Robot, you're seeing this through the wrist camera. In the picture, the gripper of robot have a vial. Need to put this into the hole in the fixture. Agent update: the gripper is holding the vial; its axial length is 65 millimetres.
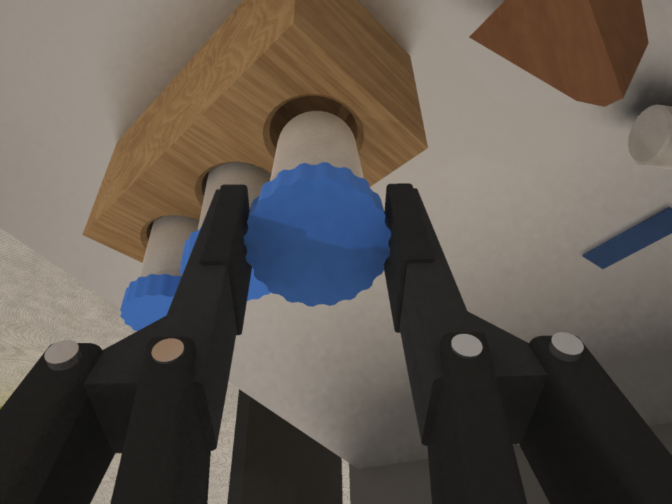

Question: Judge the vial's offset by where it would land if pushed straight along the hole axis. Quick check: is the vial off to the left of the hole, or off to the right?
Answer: It's off to the right.
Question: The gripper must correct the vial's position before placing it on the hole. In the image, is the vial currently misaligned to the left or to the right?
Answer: To the right
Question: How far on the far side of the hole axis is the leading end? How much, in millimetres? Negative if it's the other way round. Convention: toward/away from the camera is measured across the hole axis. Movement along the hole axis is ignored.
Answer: 1.4
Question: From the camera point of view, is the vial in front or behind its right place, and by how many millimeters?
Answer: Behind, 1.4 mm
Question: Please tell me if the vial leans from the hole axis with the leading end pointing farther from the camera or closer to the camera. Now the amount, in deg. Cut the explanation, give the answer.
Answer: farther, 22°
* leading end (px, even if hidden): (316, 149)
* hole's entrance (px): (313, 137)
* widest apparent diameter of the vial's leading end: 71 px
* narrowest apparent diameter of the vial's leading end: 68 px
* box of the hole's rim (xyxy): [269, 99, 357, 169]
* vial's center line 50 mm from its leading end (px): (317, 216)
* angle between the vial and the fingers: 7°
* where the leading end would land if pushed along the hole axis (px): (316, 140)
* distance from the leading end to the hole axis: 1.8 mm
